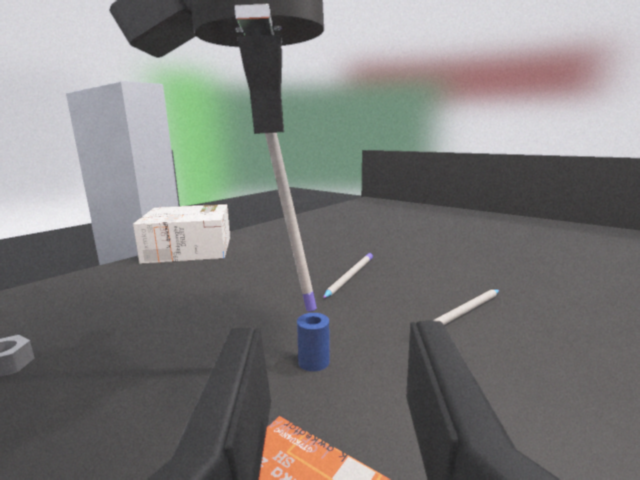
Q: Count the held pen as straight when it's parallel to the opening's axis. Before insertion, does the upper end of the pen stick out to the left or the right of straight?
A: left

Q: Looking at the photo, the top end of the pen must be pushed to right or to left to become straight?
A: right

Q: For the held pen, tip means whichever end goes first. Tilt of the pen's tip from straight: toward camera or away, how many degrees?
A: Toward, 6°

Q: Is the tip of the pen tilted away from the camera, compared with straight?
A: No
